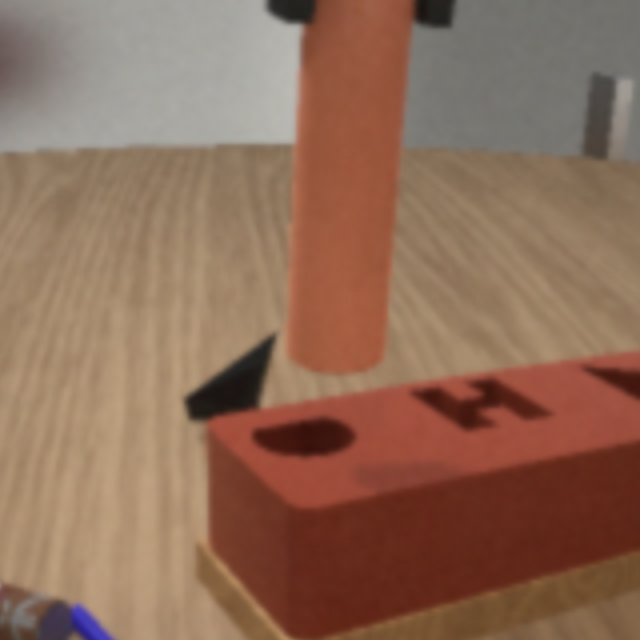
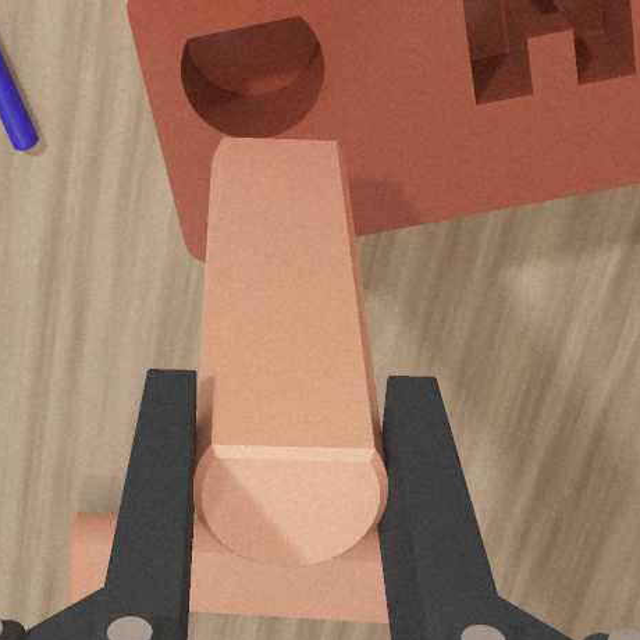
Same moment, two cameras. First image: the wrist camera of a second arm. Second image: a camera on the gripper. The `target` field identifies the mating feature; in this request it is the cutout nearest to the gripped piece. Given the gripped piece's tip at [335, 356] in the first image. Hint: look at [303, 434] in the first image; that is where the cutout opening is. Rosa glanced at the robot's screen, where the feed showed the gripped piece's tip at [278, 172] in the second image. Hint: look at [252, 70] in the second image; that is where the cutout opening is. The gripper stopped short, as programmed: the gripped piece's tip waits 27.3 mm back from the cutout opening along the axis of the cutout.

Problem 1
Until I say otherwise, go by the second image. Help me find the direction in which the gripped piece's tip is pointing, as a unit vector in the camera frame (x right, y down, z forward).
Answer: [-0.01, -0.54, 0.84]
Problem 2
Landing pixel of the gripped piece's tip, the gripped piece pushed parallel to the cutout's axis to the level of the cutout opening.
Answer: [275, 124]
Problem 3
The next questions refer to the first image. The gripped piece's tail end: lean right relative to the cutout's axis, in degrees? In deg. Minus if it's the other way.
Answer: 1
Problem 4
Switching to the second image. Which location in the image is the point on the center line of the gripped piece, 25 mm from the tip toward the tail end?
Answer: [280, 231]
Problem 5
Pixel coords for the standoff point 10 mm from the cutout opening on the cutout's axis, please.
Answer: [253, 86]
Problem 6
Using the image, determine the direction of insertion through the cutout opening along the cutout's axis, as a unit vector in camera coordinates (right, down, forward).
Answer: [-0.01, -0.49, 0.87]
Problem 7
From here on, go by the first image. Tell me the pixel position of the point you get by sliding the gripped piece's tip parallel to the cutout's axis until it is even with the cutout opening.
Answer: [331, 449]
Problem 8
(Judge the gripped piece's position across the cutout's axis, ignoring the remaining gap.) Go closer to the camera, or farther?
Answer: Farther.
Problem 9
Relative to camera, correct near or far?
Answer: Far
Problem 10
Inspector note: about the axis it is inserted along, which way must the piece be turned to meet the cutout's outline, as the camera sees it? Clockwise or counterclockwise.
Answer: counterclockwise
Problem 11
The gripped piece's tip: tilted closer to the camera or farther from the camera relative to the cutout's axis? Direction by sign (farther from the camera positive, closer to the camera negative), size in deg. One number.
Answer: 3
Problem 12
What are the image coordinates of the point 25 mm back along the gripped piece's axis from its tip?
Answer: [340, 266]
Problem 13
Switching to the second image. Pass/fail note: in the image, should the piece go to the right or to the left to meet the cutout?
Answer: To the left
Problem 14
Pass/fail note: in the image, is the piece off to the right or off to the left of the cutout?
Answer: Off to the right
